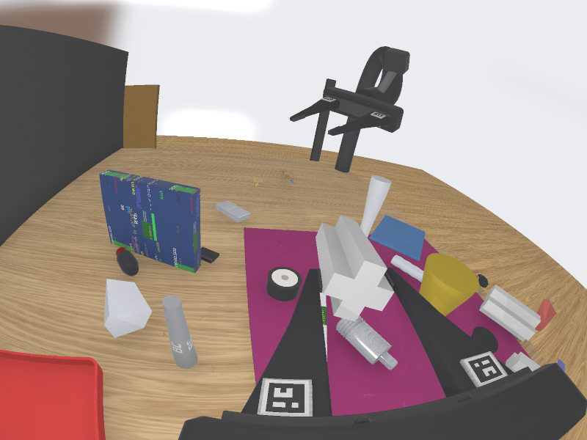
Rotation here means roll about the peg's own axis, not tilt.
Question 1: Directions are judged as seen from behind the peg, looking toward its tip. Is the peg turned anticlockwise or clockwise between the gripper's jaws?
clockwise
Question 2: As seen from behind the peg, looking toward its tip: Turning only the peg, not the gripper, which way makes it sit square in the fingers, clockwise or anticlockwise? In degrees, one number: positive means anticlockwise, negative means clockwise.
21.3
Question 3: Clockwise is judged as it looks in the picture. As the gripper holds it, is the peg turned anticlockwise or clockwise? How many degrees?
21.3° clockwise
